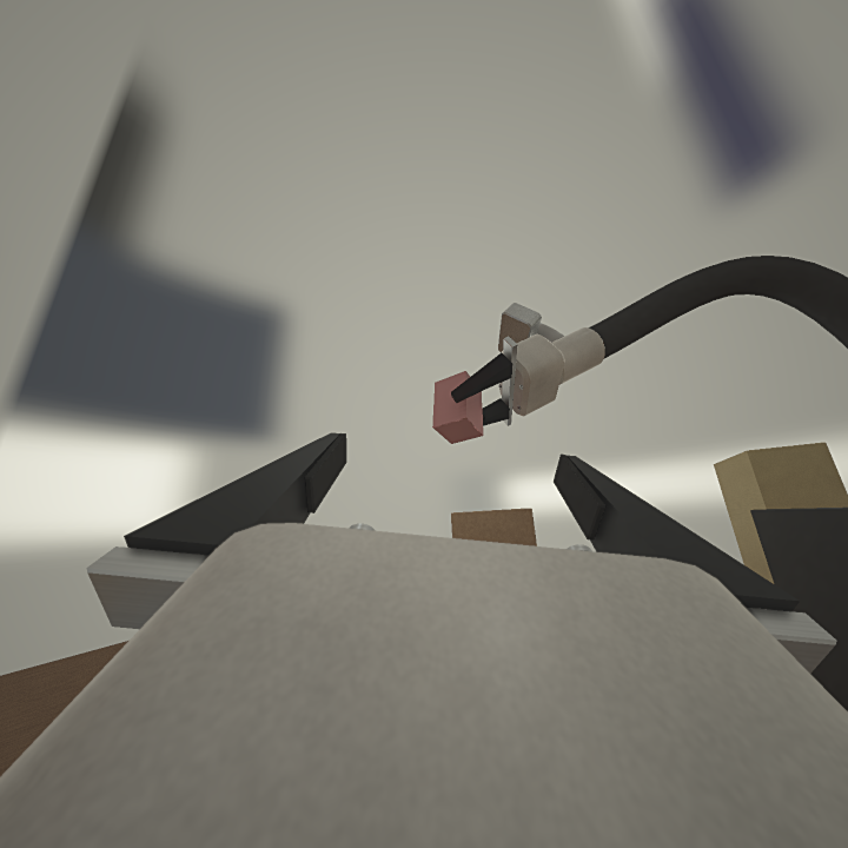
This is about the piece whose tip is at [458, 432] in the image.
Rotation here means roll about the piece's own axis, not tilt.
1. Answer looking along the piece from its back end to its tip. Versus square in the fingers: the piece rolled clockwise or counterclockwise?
Clockwise
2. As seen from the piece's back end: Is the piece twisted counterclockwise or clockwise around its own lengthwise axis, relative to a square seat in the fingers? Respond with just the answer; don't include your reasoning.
Clockwise
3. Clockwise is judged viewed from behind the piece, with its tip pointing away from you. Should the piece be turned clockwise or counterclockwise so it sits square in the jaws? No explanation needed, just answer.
Counterclockwise
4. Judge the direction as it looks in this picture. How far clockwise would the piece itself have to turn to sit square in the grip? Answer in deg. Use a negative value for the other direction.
23
